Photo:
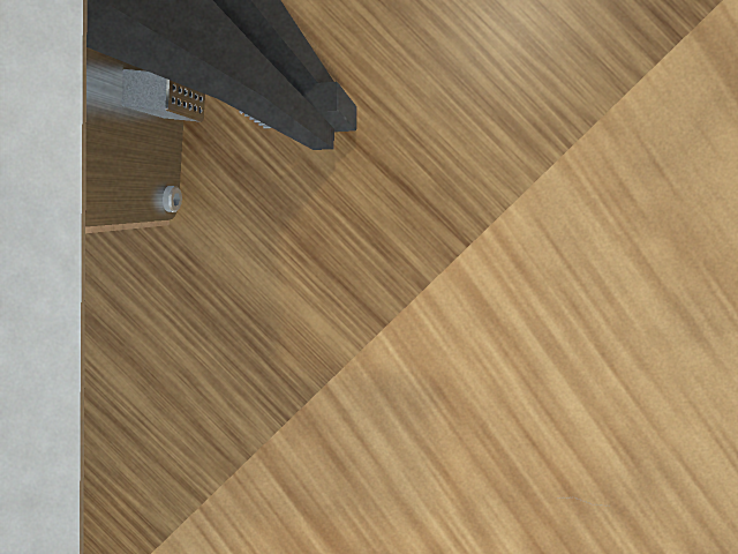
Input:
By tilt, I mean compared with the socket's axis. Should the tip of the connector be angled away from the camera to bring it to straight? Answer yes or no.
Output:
no
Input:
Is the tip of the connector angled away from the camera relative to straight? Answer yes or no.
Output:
yes
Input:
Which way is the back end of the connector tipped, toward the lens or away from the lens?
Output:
Toward the lens
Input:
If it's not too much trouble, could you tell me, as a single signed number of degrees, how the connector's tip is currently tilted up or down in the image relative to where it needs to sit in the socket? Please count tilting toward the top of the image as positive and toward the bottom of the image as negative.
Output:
-8°
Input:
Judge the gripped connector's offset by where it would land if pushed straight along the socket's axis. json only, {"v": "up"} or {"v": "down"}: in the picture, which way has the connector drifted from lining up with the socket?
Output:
{"v": "down"}
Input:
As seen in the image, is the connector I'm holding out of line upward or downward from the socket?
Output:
downward
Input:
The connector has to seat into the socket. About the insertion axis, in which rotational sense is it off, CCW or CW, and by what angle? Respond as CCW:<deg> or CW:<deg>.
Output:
CW:8
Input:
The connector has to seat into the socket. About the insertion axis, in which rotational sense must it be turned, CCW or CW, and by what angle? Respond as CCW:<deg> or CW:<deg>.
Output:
CCW:8
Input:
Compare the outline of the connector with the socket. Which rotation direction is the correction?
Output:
Counterclockwise
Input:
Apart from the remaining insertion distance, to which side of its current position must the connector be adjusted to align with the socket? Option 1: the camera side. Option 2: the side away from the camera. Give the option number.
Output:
1
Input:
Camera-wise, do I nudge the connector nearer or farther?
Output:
nearer
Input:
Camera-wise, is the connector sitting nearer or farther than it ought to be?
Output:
farther
